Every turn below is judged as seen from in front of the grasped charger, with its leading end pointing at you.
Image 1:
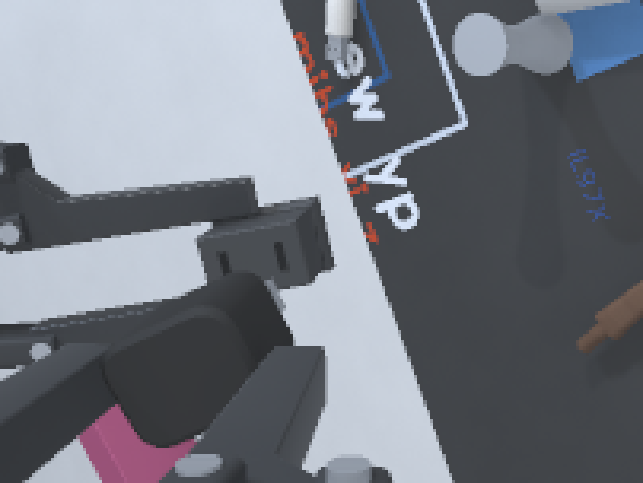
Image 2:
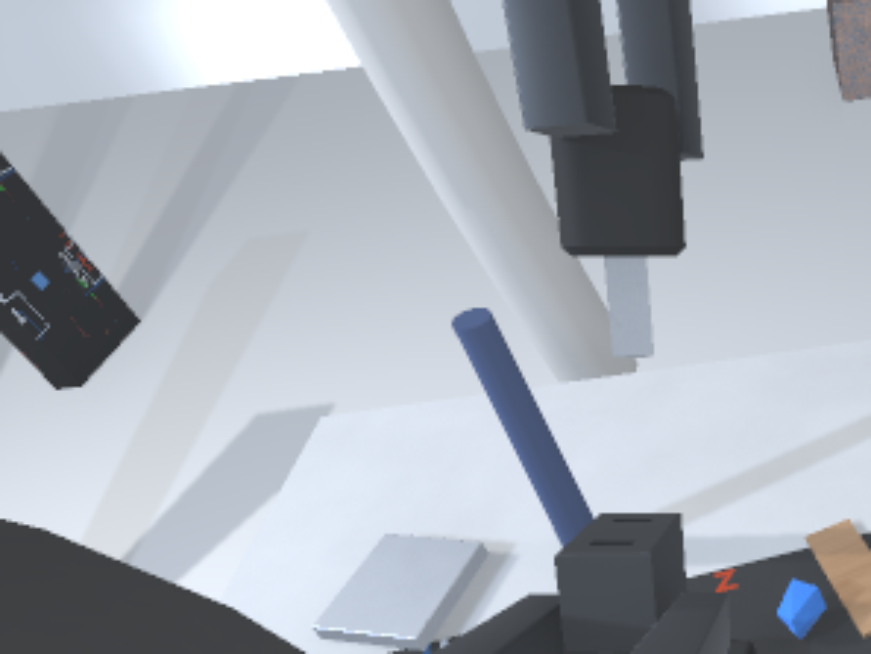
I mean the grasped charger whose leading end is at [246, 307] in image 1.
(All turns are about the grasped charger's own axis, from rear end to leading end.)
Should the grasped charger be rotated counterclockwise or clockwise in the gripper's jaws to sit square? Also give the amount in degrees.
25° counterclockwise

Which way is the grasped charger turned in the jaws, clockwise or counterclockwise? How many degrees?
25° clockwise

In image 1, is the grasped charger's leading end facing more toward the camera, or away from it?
away
